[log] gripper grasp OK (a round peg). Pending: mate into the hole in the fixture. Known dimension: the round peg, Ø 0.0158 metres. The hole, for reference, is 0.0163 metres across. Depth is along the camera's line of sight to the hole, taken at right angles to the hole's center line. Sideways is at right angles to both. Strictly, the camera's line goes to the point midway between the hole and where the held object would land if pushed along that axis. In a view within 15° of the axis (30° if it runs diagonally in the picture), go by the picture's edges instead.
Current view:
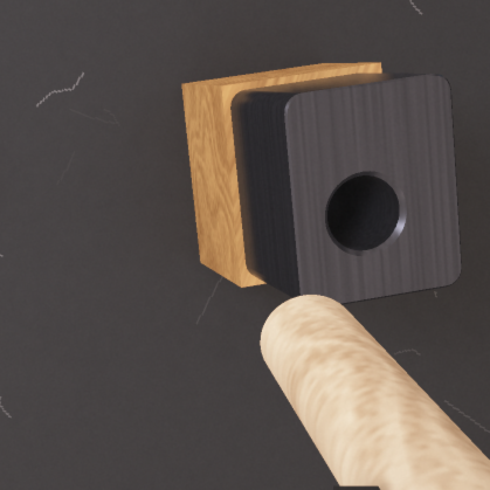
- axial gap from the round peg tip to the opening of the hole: 45 mm
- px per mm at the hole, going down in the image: 4.7
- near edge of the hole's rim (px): (333, 199)
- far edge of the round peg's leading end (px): (351, 359)

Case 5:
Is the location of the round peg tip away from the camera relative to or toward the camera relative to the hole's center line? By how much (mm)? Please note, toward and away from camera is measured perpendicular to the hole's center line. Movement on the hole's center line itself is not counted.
24 mm toward

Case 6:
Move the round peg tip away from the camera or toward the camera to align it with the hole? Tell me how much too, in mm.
24 mm away
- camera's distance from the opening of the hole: 22.0 cm
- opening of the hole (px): (366, 213)

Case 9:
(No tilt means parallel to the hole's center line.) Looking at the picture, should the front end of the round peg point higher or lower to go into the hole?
lower
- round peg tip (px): (308, 340)
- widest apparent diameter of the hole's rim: 77 px
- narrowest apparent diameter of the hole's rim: 70 px

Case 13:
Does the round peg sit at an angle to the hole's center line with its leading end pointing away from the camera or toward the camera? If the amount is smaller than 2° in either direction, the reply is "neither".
away
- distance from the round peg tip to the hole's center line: 35 mm
